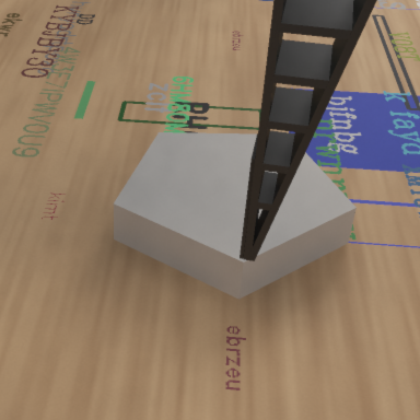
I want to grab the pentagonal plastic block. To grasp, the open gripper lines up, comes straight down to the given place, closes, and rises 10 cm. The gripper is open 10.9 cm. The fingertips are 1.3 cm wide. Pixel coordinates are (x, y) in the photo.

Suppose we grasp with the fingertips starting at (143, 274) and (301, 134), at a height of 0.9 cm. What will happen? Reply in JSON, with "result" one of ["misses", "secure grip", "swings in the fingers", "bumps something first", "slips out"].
{"result": "secure grip"}
